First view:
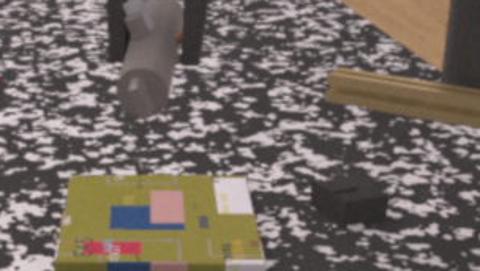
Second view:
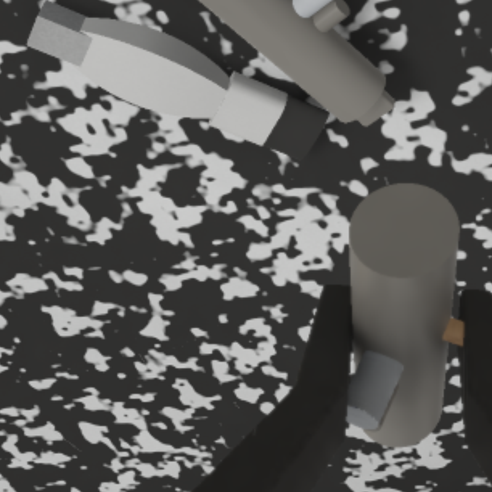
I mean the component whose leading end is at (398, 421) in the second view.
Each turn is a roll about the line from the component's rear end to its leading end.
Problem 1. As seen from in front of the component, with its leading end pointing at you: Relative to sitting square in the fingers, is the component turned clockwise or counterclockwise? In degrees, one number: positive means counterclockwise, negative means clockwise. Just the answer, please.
+21

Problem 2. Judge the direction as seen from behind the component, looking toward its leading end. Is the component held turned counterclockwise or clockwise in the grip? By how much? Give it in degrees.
clockwise, 21 degrees

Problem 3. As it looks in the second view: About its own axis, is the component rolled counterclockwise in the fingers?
no

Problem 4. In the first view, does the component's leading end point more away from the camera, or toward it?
toward

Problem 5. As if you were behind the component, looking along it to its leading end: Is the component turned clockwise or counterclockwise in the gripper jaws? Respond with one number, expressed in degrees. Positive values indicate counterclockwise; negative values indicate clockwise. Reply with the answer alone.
-21
